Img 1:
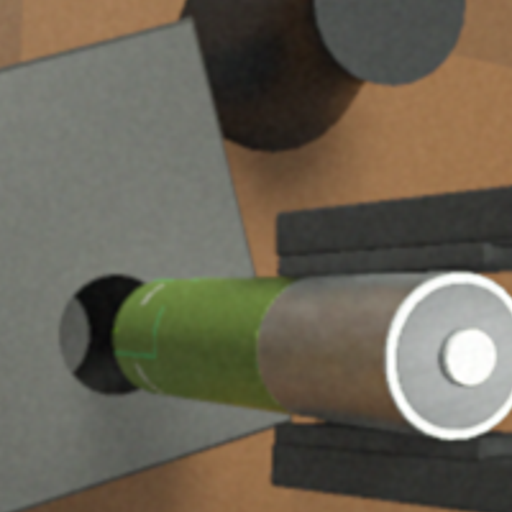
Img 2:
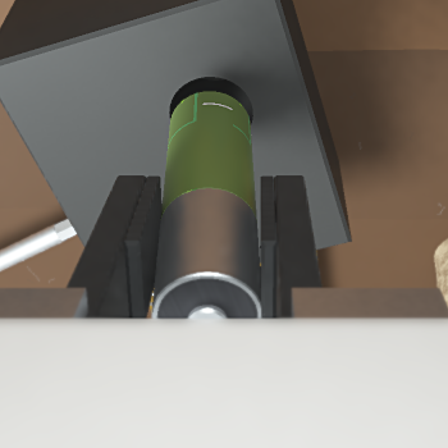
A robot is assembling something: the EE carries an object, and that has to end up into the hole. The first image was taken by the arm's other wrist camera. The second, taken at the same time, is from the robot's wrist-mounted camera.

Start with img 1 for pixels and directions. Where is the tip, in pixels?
[165, 337]

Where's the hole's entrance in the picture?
[116, 335]

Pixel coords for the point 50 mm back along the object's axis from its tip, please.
[460, 356]

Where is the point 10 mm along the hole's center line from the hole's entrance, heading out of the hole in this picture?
[150, 335]

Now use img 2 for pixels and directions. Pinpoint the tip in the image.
[210, 126]

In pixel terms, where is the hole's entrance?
[211, 114]

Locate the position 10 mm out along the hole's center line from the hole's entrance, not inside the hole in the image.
[209, 143]

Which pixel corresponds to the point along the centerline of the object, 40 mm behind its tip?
[208, 268]

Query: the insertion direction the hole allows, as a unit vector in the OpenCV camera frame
[-0.01, -0.63, 0.78]

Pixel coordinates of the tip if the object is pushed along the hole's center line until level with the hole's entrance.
[211, 102]

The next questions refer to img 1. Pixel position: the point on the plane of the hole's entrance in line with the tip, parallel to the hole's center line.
[135, 336]

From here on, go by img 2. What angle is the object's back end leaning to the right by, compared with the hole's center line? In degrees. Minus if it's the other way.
1

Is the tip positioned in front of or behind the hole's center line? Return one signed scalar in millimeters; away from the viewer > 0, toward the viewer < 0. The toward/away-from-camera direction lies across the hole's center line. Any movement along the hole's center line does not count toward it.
-2.6

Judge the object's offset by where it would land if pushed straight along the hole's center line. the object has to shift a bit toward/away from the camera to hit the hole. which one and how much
away, 2.6 mm

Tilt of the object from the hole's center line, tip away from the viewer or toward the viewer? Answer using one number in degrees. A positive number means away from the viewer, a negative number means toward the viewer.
3

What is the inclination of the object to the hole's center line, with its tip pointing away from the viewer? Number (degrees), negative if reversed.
3
